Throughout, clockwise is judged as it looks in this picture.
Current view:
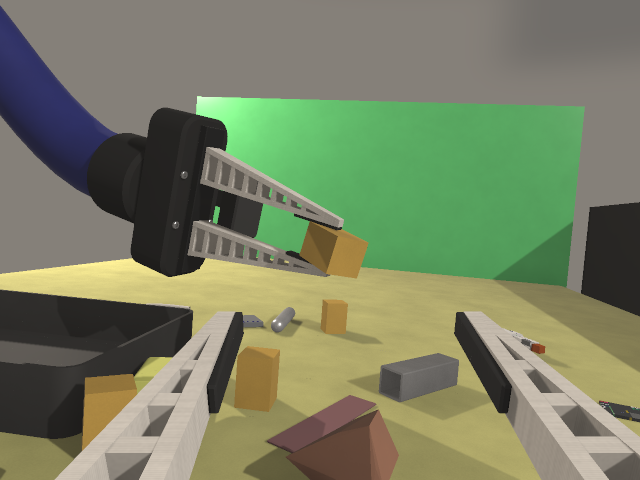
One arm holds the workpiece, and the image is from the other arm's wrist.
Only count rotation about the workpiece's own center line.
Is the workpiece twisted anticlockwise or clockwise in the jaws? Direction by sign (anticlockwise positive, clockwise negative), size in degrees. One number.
-5
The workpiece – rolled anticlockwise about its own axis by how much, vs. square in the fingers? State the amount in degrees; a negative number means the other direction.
-5
